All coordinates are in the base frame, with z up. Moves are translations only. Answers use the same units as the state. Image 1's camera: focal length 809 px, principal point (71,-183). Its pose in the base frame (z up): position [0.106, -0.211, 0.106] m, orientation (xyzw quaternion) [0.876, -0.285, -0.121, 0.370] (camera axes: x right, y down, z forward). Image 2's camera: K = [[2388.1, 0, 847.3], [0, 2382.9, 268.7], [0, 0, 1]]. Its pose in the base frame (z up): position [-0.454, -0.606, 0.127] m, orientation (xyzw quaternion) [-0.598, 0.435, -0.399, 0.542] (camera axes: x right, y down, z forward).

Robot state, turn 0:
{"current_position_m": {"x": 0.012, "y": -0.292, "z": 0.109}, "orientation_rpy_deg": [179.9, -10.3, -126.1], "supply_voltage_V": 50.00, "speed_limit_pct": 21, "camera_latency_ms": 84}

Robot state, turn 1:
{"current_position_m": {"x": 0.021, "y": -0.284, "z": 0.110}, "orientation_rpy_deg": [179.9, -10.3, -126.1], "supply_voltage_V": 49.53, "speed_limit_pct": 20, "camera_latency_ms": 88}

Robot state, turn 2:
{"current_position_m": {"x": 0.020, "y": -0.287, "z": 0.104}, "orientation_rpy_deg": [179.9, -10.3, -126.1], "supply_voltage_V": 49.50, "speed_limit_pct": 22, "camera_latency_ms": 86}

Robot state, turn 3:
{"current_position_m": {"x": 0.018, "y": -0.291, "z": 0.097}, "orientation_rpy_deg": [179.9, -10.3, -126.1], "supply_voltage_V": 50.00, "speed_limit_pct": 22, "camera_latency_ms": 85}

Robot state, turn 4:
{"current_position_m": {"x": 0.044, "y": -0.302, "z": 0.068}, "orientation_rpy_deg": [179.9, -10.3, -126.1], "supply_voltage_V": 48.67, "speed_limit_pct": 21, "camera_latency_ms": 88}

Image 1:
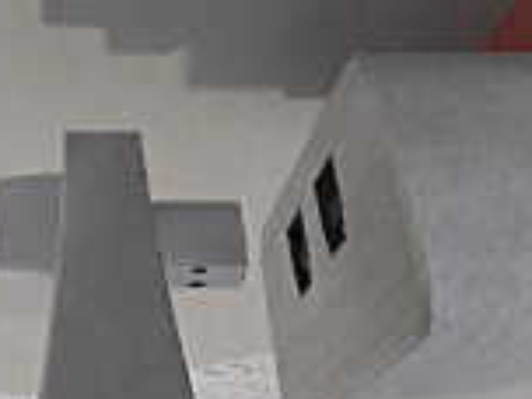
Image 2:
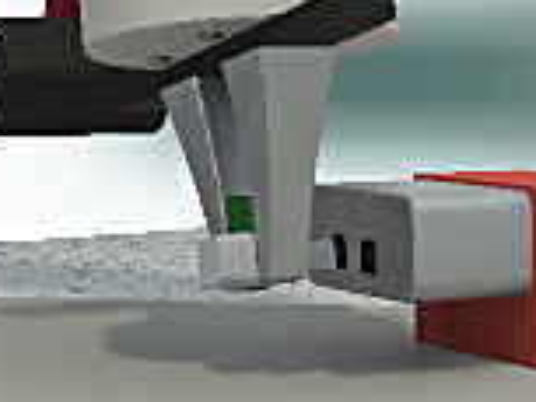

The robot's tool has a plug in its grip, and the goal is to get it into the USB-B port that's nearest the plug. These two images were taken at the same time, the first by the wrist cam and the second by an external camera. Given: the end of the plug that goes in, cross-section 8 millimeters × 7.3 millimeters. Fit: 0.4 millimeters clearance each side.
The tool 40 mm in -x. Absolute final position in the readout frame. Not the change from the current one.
{"x": 0.004, "y": -0.302, "z": 0.068}

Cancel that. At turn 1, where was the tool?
{"x": 0.021, "y": -0.284, "z": 0.110}
